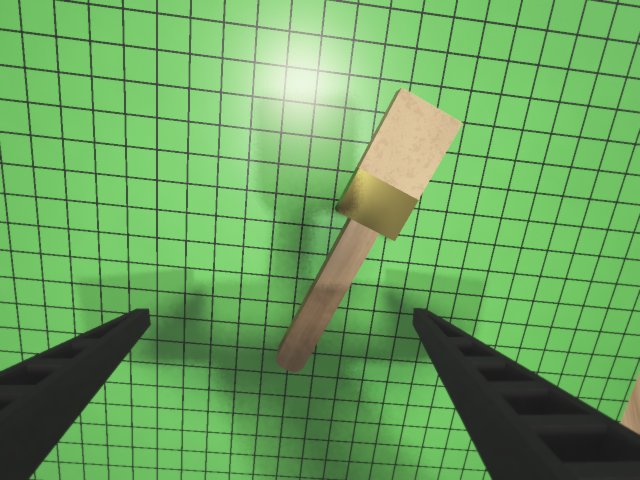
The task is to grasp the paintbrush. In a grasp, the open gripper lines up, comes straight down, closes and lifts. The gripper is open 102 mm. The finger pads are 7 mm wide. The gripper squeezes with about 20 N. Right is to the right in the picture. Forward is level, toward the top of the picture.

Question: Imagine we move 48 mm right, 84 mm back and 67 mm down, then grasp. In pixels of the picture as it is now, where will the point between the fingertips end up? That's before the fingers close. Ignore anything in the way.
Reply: (369, 387)

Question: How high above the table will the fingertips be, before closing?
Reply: 8 mm

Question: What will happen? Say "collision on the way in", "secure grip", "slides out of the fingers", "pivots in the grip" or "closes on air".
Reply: closes on air

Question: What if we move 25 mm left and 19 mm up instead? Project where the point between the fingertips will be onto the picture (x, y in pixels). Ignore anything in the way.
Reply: (202, 342)

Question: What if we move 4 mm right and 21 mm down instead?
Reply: (295, 294)

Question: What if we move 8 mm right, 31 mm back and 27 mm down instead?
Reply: (305, 349)
